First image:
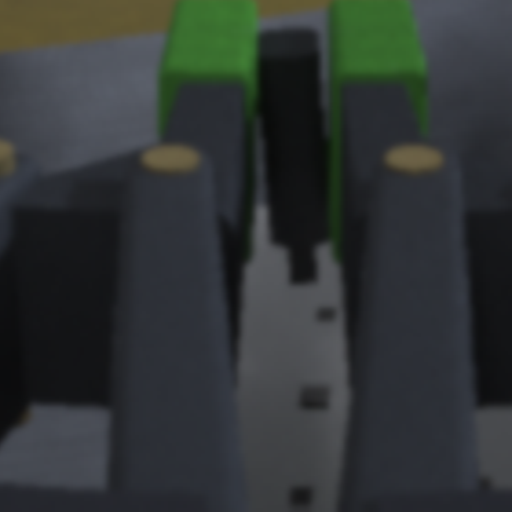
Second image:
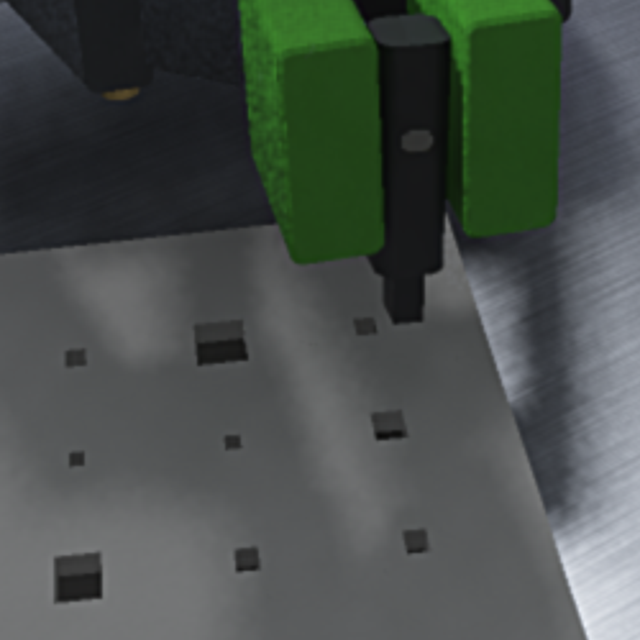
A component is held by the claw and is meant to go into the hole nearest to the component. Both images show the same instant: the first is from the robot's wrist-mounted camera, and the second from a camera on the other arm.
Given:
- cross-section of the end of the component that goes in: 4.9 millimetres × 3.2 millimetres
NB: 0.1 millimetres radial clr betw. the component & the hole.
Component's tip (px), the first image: [303, 273]
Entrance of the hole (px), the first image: [314, 397]
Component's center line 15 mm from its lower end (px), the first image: [295, 162]
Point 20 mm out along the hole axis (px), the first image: [315, 253]
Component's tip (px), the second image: [402, 312]
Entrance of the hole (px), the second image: [388, 425]
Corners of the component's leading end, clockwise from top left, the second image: [382, 302], [412, 299], [423, 322], [392, 325]
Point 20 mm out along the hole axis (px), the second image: [382, 266]
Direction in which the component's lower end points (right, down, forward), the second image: [0.04, 0.84, 0.54]
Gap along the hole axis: 15.8 mm
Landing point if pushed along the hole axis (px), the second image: [406, 437]
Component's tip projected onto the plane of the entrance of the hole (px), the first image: [303, 385]
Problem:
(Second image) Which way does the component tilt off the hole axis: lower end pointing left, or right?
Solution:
Left
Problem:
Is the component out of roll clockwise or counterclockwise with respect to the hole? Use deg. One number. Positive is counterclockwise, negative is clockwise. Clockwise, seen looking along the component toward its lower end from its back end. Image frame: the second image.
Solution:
5
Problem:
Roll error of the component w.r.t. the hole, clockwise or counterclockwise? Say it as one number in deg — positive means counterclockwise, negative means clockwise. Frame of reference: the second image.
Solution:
5
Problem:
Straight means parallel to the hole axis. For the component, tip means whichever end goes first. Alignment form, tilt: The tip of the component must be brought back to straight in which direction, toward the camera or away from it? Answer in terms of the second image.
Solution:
The tip must be brought back 4° away from the camera.
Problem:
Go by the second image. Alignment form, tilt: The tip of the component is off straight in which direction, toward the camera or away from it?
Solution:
The tip is off straight by 4° toward the camera.
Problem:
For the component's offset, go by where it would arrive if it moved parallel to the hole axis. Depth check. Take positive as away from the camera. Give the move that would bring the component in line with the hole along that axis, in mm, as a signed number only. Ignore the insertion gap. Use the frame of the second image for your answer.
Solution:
+2.3
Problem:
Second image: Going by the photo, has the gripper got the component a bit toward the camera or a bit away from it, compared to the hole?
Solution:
A bit toward the camera, 2.3 mm.
